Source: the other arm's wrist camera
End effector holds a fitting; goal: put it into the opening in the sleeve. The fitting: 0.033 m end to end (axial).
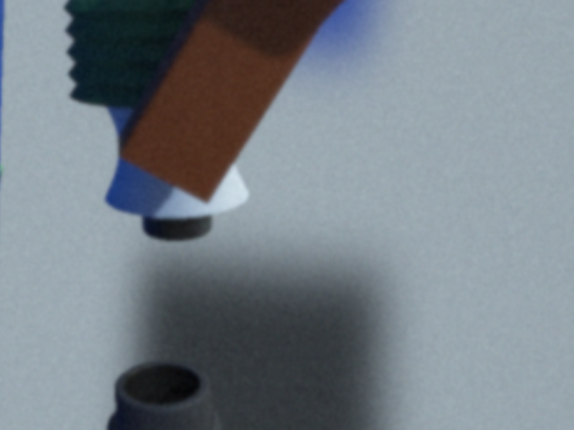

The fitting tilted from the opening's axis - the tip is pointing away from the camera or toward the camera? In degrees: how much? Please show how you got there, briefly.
If it were straight, the fitting would be seen about 70° from end-on
It's seen about 70° from end-on
Its back end leans 70 - 70 = 0°
So: 0°
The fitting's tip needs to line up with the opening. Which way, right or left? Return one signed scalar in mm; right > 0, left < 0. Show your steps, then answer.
Tip at (177, 229), opening at (161, 383)
Gap along the axis ≈ 23.8 mm
Pushed straight in, it lands at (182, 378)
Its miss has a component of 20.8 px right
Scale that way ≈ 6.63 px/mm
Offset = 20.8 / 6.63 = 3.1 mm
So: -3.1
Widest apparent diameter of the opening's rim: 75 px
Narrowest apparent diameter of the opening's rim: 39 px
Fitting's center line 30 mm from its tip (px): (169, 17)
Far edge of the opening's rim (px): (161, 364)
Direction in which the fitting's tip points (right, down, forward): [0.05, 0.97, 0.26]
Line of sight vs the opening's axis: 60°
